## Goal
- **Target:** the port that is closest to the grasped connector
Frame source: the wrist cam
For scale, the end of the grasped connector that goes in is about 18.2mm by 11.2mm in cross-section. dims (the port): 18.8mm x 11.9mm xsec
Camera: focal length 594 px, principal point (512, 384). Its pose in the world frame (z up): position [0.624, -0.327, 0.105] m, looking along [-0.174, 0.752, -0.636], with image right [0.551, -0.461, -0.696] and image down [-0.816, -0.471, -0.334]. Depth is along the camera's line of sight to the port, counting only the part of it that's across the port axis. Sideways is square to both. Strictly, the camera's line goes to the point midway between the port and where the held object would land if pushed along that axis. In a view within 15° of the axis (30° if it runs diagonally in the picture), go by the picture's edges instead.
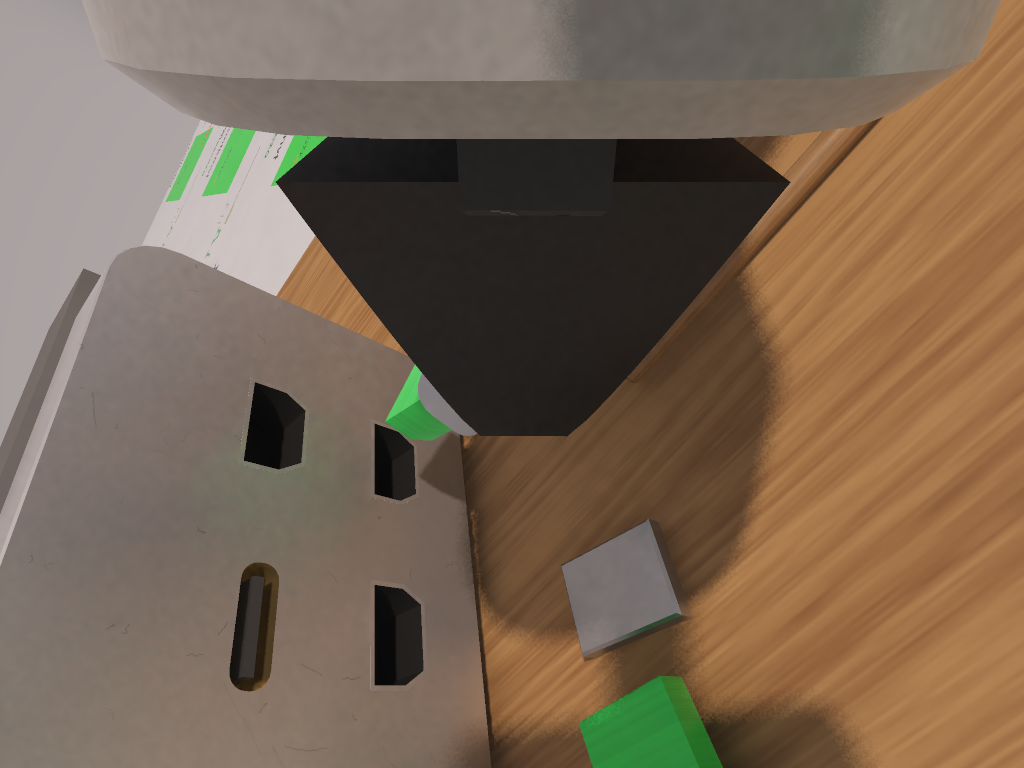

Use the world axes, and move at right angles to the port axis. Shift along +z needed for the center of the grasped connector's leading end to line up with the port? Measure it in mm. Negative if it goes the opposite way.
-6.5
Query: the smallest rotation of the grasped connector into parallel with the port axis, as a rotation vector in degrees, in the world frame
[4, 6, 11]
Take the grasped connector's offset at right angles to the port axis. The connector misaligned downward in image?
No
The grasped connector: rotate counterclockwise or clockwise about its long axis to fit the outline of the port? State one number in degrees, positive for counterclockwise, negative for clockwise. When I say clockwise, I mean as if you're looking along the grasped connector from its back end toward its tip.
20.6
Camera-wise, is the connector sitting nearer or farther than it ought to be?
nearer
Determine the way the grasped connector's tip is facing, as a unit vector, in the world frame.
[-0.75, 0.65, -0.12]
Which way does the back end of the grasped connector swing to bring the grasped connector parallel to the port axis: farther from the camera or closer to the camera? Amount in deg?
13.2° farther
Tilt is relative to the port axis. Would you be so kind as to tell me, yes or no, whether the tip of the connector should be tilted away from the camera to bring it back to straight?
No
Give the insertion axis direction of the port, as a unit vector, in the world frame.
[-0.87, 0.49, 0.00]
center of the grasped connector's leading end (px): (421, 404)
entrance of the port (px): (395, 463)
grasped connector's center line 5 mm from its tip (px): (433, 396)
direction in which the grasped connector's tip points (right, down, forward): [-0.63, 0.35, 0.70]
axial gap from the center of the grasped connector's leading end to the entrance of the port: 18.7 mm
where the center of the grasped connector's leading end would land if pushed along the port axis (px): (372, 440)
